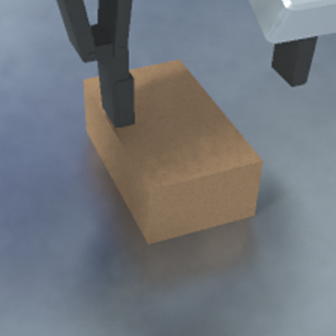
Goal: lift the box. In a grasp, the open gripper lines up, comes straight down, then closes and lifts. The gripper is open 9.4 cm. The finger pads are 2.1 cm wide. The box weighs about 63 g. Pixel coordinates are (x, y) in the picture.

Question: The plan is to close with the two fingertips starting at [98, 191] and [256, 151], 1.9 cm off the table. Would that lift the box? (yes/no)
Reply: yes
